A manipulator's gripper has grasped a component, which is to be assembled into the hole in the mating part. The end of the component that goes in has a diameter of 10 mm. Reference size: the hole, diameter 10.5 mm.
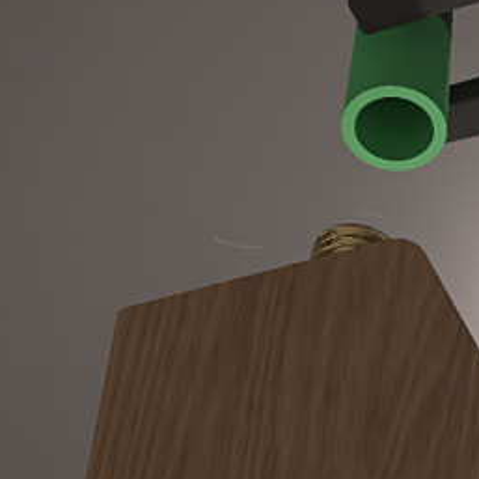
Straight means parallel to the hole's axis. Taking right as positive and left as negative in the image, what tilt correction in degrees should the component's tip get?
-3°
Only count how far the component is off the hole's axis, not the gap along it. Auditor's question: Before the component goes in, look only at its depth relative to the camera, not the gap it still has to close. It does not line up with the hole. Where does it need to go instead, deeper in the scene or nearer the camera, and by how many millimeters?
Deeper in the scene, 4.4 mm
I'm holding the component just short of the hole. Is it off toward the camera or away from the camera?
It's off toward the camera.
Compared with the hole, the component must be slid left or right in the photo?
Right
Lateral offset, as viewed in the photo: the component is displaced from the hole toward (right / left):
Left
